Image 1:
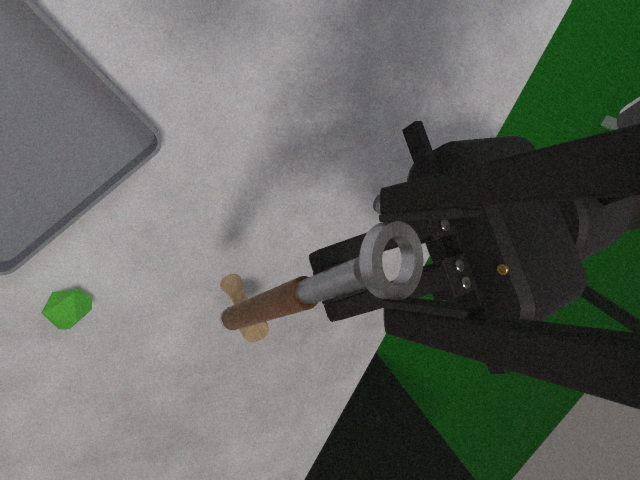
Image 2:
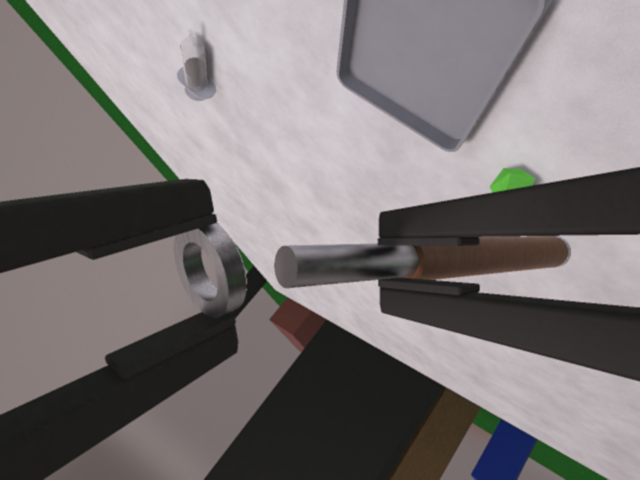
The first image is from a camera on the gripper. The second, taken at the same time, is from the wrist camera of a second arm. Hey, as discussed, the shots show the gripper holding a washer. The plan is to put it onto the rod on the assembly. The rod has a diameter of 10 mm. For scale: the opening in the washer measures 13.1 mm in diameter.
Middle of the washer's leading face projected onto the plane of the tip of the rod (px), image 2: (276, 262)
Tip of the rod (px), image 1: (367, 270)
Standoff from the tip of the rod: 14.7 mm

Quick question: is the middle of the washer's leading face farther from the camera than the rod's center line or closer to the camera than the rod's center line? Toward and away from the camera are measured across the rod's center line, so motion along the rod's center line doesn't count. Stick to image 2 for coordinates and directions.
Farther

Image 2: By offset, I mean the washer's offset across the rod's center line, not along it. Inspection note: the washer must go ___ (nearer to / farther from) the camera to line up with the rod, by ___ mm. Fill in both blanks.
Nearer to, 4.0 mm

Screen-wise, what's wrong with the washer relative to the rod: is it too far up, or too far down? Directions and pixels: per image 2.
It's too far up on the screen.

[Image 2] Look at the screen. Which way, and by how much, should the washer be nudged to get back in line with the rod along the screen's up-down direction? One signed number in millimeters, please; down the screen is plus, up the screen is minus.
+1.2 mm

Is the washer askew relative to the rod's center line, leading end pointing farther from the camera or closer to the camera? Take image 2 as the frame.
Farther

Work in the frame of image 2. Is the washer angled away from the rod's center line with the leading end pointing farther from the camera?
Yes
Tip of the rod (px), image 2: (285, 266)
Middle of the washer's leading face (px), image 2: (218, 265)
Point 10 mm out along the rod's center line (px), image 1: (387, 263)
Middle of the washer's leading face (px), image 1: (385, 260)

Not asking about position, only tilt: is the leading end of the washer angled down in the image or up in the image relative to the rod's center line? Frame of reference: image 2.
Up

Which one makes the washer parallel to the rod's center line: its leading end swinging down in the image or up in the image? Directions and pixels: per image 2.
Down
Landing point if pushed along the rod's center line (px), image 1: (355, 271)

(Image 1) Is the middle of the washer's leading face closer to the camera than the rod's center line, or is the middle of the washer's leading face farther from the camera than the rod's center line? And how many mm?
4.1 mm closer
